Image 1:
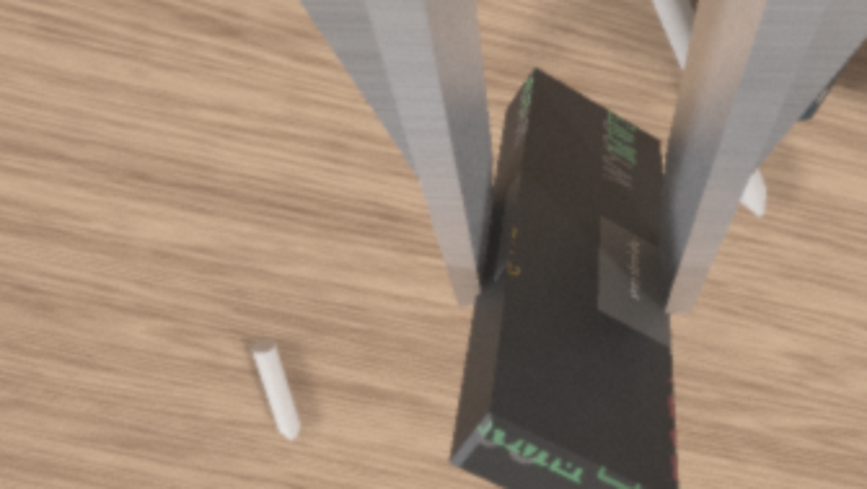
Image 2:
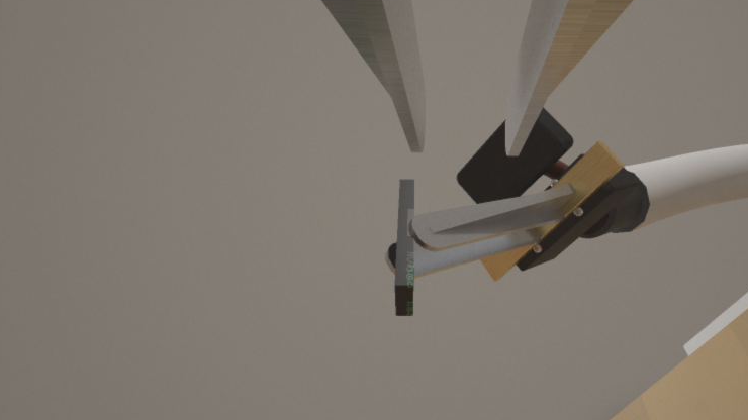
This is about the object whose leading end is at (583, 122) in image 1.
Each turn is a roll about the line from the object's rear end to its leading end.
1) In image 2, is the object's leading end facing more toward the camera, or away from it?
toward
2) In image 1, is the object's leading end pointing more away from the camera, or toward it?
away
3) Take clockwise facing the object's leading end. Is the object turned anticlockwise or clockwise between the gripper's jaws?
anticlockwise
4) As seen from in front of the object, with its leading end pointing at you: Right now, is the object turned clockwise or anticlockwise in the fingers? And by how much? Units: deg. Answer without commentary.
30.6° anticlockwise
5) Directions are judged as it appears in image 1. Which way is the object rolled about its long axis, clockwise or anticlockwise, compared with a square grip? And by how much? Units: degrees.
30.6° clockwise
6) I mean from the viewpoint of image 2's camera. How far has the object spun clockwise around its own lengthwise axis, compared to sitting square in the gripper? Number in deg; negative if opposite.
-30.6
